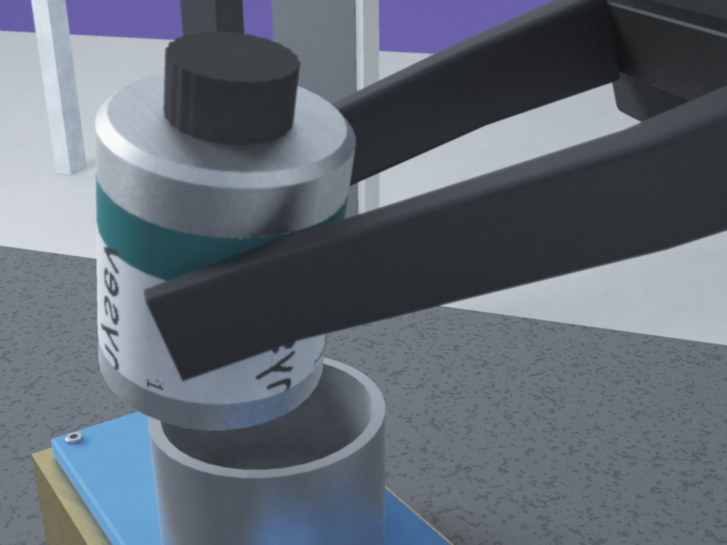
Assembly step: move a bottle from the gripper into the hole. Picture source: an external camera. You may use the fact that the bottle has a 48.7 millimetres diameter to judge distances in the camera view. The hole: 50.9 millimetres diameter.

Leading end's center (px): (212, 360)
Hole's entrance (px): (267, 408)
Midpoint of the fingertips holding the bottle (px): (156, 274)
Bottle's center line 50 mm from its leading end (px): (226, 159)
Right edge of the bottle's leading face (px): (312, 361)
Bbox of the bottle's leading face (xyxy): [108, 301, 311, 430]
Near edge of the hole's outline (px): (274, 468)
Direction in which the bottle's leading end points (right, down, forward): [-0.14, 0.83, 0.54]
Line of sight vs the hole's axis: 59°
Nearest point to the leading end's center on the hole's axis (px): (263, 335)
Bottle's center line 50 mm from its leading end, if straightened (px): (194, 141)
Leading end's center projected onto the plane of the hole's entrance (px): (218, 436)
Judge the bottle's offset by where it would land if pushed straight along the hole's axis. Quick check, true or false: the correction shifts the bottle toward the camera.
False
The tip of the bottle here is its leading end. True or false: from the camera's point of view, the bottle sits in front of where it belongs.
True
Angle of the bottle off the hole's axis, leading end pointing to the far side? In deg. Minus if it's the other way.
11
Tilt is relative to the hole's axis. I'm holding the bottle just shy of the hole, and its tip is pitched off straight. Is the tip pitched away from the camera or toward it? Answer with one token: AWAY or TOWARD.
AWAY
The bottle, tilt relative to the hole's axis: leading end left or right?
Left
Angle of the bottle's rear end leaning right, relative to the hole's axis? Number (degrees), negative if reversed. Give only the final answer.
7
